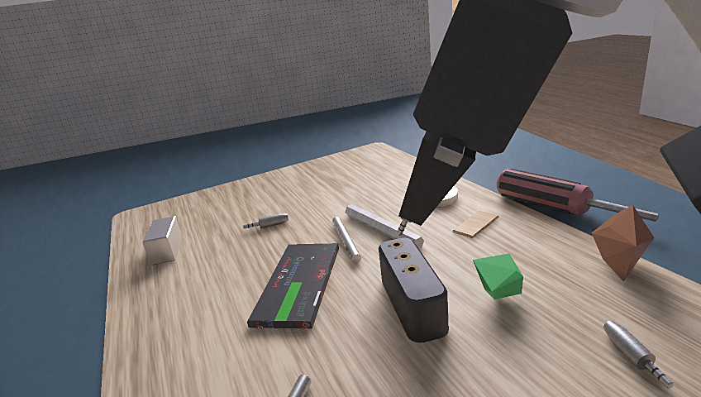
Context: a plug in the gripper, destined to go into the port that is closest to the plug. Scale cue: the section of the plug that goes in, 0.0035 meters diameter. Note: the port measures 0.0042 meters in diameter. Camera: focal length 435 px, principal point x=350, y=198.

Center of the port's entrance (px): x=403, y=256
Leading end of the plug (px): x=398, y=234
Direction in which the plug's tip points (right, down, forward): [-0.27, 0.76, 0.59]
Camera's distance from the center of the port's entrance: 26.6 cm
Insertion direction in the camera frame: [0.12, 0.90, 0.42]
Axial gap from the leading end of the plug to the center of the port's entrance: 16.0 mm
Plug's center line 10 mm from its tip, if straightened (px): x=397, y=219
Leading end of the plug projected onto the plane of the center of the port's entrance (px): x=400, y=257
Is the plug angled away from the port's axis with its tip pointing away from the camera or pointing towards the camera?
Away
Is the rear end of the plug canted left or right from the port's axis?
Right
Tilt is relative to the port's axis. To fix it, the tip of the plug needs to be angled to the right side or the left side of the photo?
It needs to be angled to the right side.
